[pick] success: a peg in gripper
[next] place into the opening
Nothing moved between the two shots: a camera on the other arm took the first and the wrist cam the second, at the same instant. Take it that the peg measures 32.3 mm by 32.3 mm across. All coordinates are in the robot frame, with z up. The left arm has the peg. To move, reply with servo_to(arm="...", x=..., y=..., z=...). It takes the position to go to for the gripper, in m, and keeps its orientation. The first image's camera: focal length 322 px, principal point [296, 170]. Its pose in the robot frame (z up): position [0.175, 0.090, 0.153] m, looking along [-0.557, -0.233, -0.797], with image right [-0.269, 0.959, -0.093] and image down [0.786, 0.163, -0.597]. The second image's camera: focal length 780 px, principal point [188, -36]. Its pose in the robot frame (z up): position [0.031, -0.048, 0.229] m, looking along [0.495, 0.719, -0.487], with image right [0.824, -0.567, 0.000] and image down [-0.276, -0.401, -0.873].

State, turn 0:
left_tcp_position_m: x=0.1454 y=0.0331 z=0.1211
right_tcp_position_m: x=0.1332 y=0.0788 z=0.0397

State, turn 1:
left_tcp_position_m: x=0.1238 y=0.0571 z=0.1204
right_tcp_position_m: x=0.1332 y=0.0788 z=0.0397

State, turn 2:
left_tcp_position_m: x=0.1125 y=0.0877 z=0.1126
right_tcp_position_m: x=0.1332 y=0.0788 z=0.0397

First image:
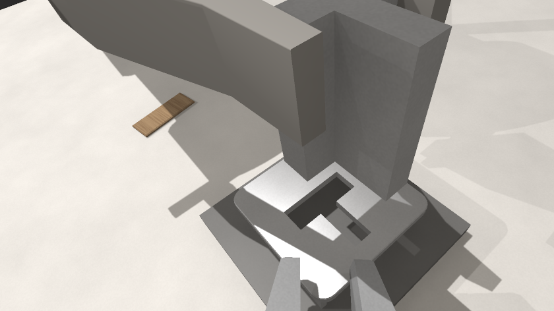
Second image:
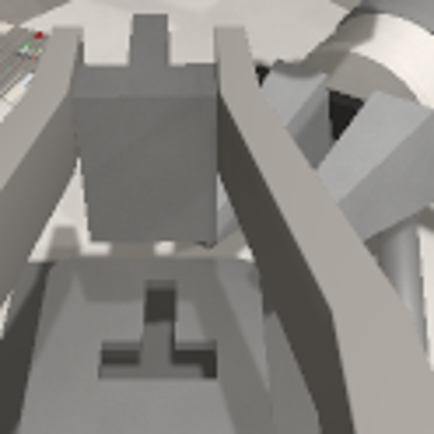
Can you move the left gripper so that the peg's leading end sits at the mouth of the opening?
servo_to(arm="left", x=0.1082, y=0.0806, z=0.0685)
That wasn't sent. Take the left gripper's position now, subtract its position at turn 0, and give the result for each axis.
x=-0.0329 y=0.0546 z=-0.0085
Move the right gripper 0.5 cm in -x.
servo_to(arm="right", x=0.1282, y=0.0788, z=0.0397)
